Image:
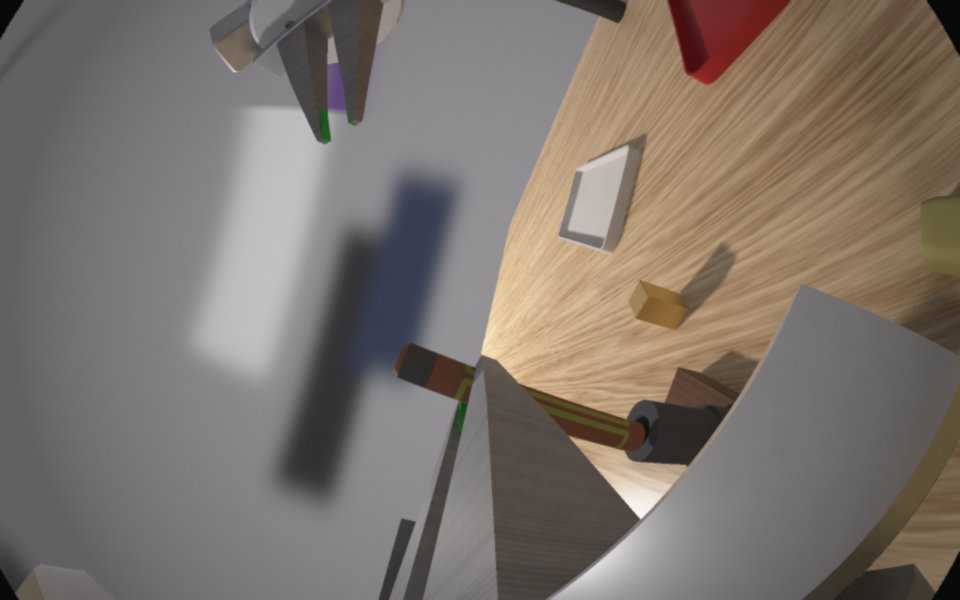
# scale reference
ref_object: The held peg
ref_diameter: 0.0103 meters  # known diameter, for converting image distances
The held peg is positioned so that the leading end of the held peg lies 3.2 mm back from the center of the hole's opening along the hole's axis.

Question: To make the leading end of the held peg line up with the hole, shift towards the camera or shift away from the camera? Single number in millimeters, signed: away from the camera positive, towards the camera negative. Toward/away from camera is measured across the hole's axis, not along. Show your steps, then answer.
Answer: Leading end at [637, 438], hole at [639, 430]
Gap along the axis ≈ 3.2 mm
Pushed straight in, it lands at [644, 439]
Its miss has a component of 6.3 px towards the camera
Scale that way ≈ 1.6 px/mm
Offset = 6.3 / 1.6 = 3.9 mm
Answer: 3.9
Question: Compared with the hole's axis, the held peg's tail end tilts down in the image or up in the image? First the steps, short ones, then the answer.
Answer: Leading end at [637, 438]
50 mm back along its center line: [503, 396]
If it were straight, that would be at [493, 414]
The difference has a component of 18.8 px up in the image
At about 3.45 px/mm, that's 18.8 / 3.45 = 5.4 mm
Its tail end leans asin(5.4 / 50) = 6° that way, so its leading end points down in the image
Answer: Up
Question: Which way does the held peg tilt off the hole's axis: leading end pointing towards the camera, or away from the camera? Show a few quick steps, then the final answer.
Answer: If it were straight, the held peg would be seen about 56° from end-on
It's seen about 50° from end-on
Its tail end leans 56 - 50 = 6° towards the camera, so its leading end points away from the camera
Answer: Away
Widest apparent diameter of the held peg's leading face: 22 px
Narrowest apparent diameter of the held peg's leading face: 14 px
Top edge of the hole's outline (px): [642, 415]
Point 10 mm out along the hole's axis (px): [616, 427]
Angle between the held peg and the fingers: 90 deg
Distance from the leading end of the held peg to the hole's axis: 4.8 mm
